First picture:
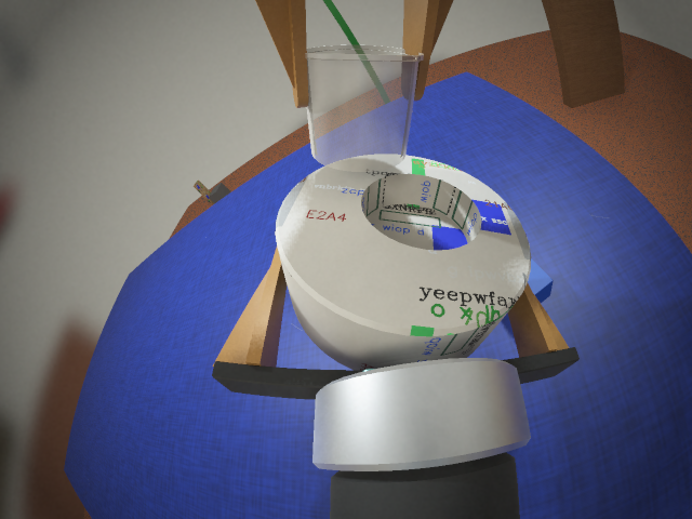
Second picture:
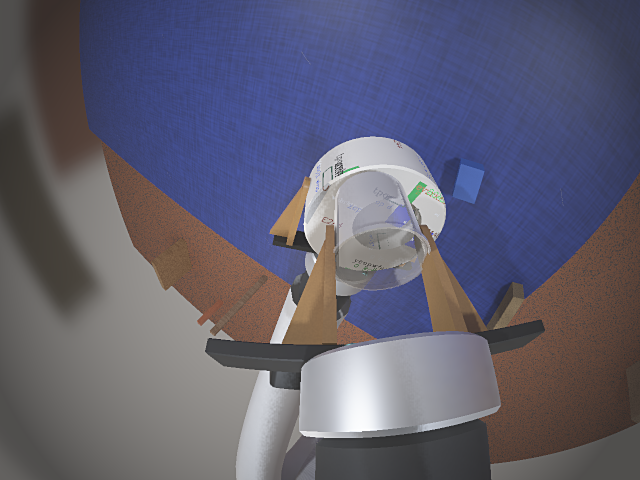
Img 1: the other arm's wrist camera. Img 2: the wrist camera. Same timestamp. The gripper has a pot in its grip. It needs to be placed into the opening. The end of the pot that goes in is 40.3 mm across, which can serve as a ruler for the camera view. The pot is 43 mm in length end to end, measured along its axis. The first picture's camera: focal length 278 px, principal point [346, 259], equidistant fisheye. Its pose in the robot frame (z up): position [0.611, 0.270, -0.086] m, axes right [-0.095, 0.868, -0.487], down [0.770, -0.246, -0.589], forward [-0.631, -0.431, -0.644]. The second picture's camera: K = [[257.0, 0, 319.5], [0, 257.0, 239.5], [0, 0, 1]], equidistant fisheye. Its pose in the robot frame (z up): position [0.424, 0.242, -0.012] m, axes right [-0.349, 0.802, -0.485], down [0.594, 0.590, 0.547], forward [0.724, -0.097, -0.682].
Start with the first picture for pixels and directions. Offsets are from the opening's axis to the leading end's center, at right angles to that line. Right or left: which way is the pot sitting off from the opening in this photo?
left
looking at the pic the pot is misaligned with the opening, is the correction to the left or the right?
to the right
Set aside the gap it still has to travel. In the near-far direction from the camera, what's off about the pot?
It's too far from the camera.
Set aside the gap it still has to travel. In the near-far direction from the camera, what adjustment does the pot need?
Move it nearer the camera.
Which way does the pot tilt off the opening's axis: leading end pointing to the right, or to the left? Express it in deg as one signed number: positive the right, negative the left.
0
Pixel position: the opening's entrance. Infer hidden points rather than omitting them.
[422, 205]
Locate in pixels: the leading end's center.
[358, 149]
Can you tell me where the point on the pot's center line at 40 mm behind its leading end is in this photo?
[360, 56]
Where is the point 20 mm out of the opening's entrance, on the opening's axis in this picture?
[432, 160]
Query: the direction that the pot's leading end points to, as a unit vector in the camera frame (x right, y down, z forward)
[0.01, 0.67, 0.74]
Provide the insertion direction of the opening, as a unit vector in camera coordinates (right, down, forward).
[0.00, 0.67, 0.74]
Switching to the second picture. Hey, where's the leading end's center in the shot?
[370, 201]
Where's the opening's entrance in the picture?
[387, 226]
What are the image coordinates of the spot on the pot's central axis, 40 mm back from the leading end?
[380, 257]
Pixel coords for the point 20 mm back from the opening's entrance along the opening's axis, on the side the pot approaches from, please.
[392, 248]
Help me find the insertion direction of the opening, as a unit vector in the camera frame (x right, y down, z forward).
[0.02, -0.74, 0.68]
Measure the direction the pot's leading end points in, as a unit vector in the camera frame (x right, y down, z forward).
[0.02, -0.74, 0.68]
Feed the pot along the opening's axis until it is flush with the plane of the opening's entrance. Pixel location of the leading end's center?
[368, 189]
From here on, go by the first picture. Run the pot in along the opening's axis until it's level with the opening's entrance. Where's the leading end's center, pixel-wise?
[358, 171]
